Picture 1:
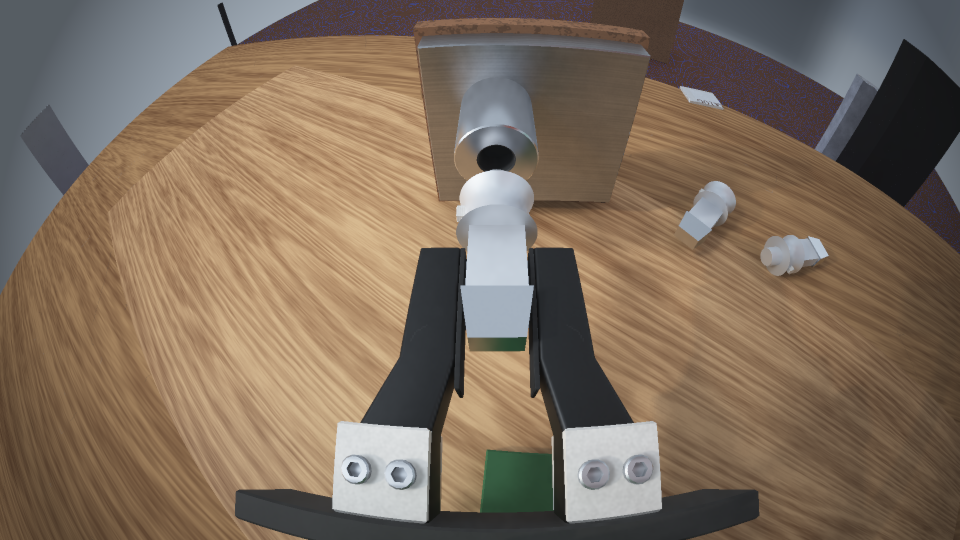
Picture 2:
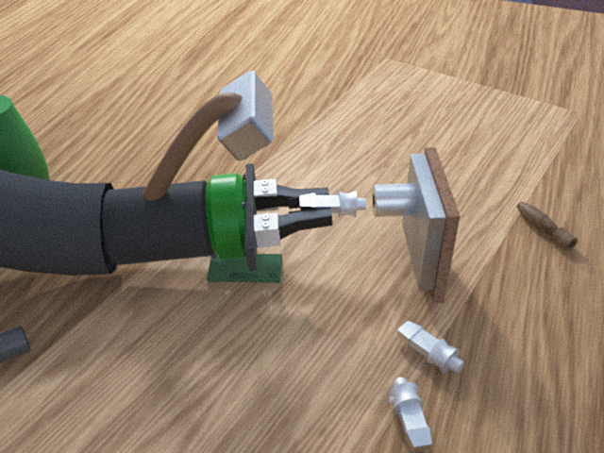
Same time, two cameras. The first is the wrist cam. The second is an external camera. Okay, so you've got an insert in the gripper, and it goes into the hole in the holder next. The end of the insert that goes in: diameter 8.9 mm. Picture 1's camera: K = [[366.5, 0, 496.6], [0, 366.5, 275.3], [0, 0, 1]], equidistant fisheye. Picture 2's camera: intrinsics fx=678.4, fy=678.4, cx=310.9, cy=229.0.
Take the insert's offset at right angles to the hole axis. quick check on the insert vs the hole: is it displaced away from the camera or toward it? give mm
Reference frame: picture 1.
away from the camera, 3 mm
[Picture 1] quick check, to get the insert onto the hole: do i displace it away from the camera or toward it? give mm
toward the camera, 3 mm
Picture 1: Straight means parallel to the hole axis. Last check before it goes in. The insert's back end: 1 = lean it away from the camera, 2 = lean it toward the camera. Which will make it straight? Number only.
1
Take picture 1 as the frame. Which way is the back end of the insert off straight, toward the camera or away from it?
Toward the camera, by 3°.
